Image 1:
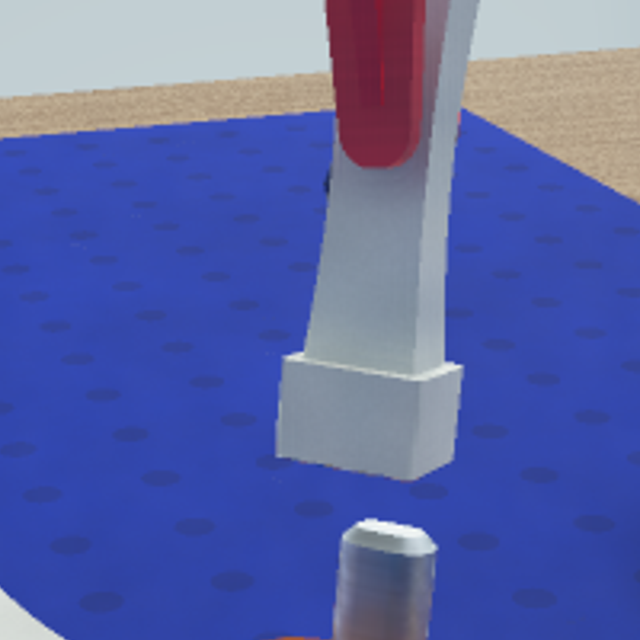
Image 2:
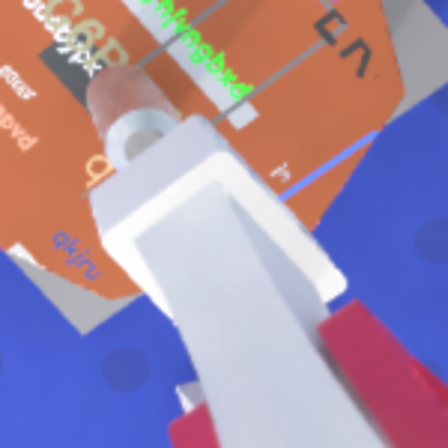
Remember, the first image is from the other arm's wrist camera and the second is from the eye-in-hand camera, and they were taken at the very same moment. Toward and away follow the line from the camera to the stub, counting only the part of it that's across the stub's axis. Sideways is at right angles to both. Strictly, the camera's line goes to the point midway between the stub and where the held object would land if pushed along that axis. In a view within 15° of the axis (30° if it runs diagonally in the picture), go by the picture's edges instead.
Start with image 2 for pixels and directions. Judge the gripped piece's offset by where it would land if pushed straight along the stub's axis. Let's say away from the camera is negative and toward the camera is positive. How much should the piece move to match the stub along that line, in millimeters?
+4.9 mm
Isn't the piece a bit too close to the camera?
No
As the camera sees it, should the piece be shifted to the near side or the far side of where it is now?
the near side
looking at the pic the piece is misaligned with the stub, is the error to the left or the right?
to the right
